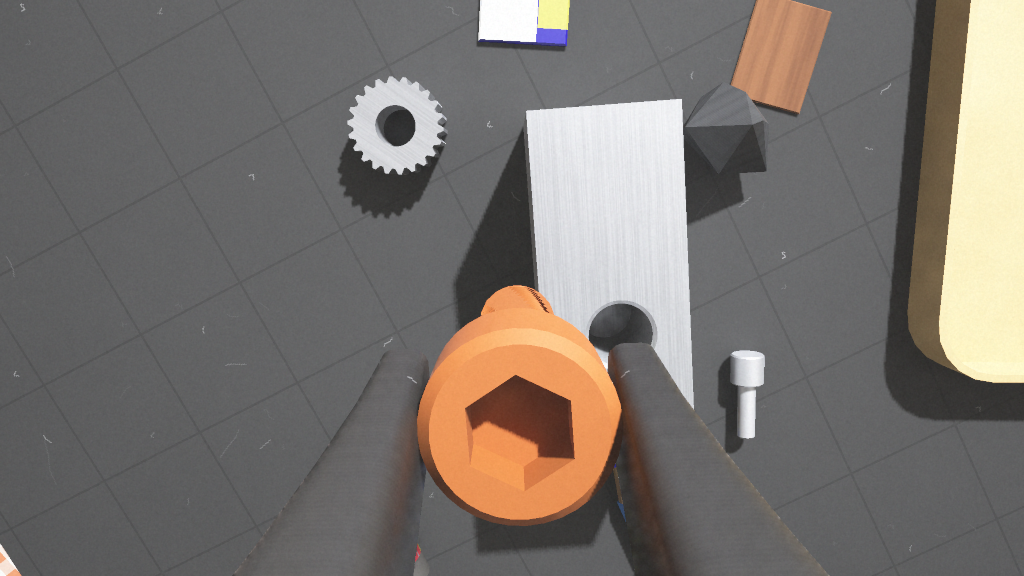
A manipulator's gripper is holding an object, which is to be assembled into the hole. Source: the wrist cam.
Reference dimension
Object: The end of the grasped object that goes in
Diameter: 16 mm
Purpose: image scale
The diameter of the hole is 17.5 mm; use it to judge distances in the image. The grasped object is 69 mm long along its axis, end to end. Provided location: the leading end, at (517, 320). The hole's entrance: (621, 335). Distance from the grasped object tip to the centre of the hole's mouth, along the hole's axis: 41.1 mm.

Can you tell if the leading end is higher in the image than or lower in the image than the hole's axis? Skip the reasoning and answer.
higher

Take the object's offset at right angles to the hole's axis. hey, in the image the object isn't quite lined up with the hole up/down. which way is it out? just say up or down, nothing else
up

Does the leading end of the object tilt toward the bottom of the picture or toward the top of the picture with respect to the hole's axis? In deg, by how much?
0 degrees

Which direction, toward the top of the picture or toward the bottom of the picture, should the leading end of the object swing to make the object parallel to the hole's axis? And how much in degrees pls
0 degrees
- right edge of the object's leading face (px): (551, 320)
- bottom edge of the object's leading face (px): (517, 354)
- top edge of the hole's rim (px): (622, 304)
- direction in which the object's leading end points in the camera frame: [0.00, -0.15, 0.99]
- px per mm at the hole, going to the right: 3.7
